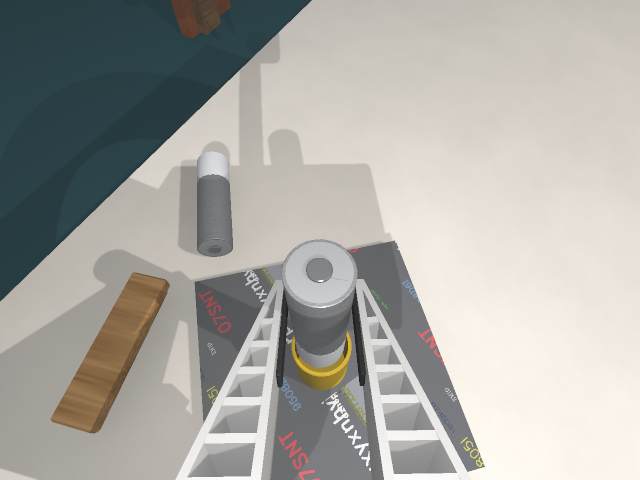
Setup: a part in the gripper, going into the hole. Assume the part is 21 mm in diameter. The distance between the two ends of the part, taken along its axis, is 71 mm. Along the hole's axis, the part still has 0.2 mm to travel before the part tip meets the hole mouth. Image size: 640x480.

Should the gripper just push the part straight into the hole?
Yes. It's lined up and straight, so slide it straight in.
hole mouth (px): (321, 344)
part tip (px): (320, 343)
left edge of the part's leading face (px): (296, 343)
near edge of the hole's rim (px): (321, 372)
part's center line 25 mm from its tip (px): (320, 324)
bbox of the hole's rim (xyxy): [294, 319, 348, 372]
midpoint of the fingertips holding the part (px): (319, 286)
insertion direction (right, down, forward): [0.00, 0.52, 0.85]
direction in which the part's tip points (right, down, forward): [0.00, 0.52, 0.85]
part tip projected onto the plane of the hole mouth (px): (320, 343)
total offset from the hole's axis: 0.9 mm
